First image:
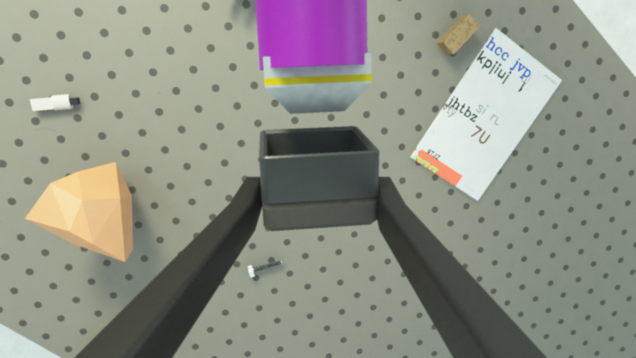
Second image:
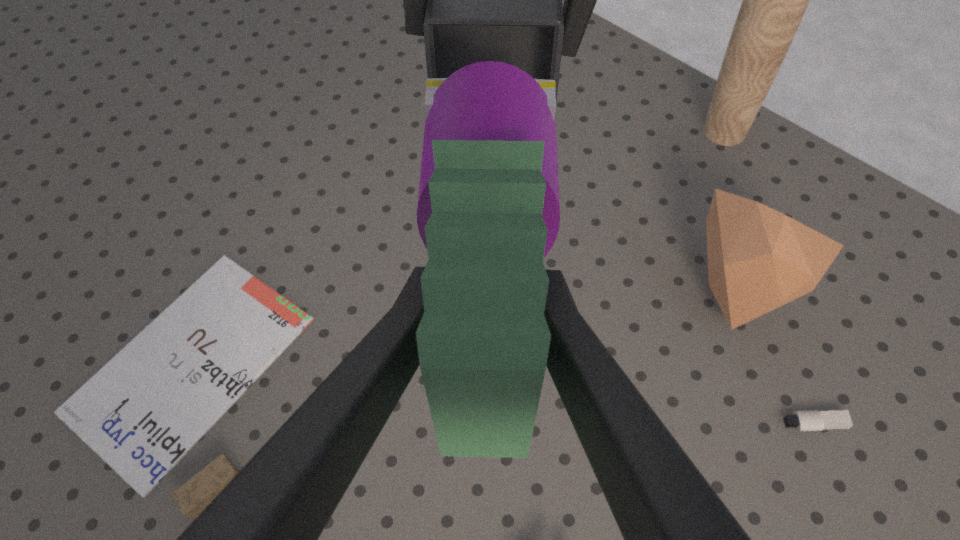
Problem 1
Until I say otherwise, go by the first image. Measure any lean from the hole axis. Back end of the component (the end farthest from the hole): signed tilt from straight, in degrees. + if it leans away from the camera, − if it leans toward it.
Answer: 6°

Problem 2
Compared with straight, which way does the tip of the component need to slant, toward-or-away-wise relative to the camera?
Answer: Away from the camera

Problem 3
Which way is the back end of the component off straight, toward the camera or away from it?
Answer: Away from the camera, by 6°.
